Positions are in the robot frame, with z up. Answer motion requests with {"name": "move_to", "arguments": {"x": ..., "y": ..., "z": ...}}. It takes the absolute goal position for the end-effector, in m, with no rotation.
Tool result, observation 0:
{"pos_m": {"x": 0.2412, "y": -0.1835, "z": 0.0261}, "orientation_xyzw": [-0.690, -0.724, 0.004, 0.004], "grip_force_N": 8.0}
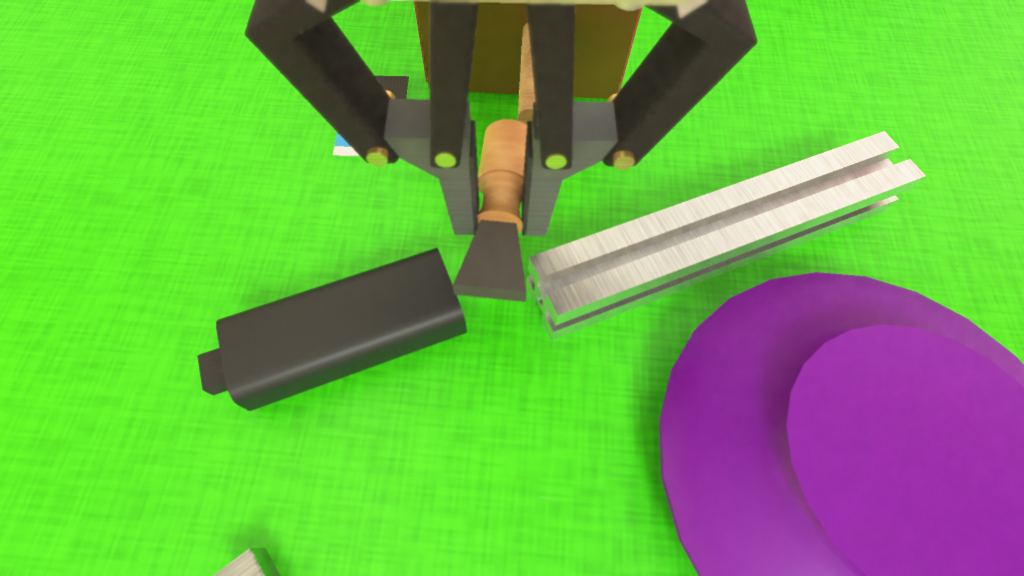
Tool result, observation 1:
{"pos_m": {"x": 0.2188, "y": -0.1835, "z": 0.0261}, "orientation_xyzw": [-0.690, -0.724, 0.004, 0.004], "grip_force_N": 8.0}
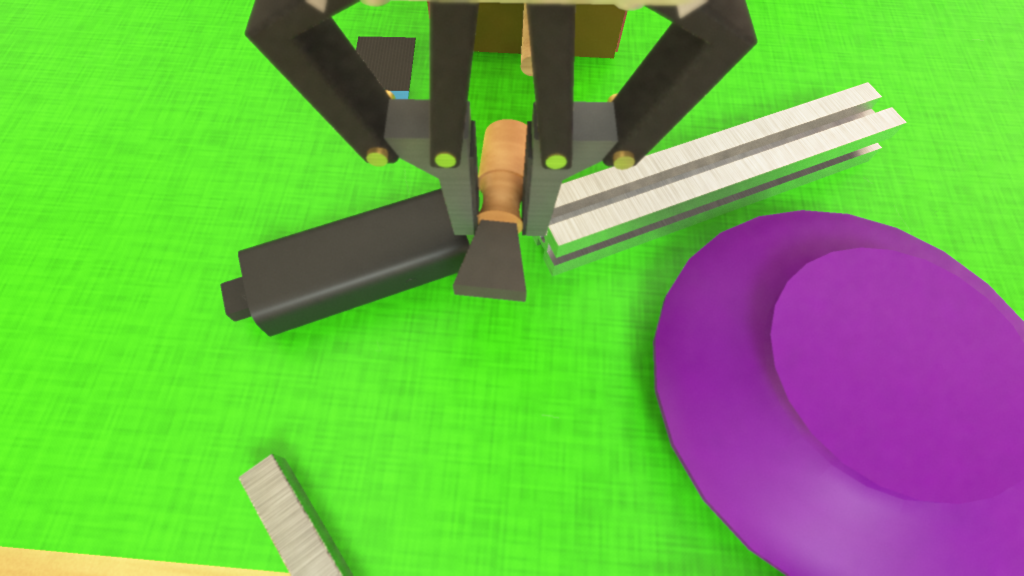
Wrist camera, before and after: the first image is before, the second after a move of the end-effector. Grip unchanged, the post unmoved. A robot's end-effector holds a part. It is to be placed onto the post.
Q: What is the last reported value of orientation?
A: [-0.690, -0.724, 0.004, 0.004]
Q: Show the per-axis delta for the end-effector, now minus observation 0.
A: {"x": -0.0224, "y": 0.0000, "z": 0.0000}
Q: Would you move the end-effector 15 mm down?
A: {"name": "move_to", "arguments": {"x": 0.2188, "y": -0.1835, "z": 0.0111}}
